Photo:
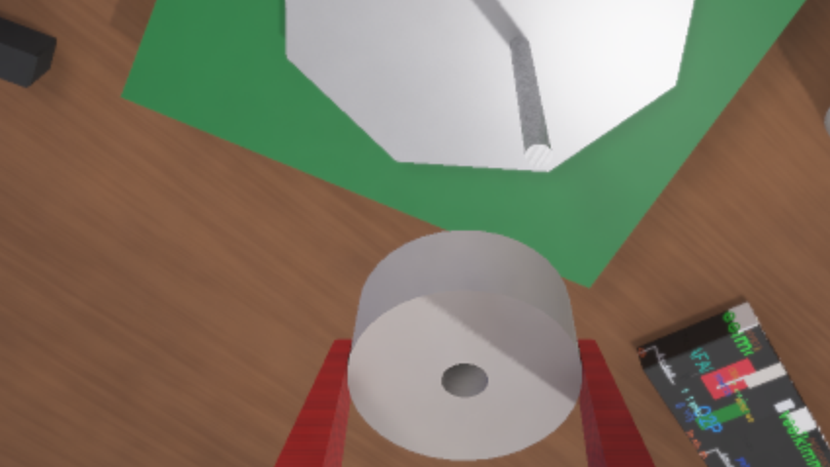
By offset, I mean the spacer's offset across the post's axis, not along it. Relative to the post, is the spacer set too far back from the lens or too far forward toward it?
Too far forward toward the lens, 3 mm.
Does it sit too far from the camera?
No.
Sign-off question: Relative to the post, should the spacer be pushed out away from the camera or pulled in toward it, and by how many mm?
Out away from the camera, 3 mm
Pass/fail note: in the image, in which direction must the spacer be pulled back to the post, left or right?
Right
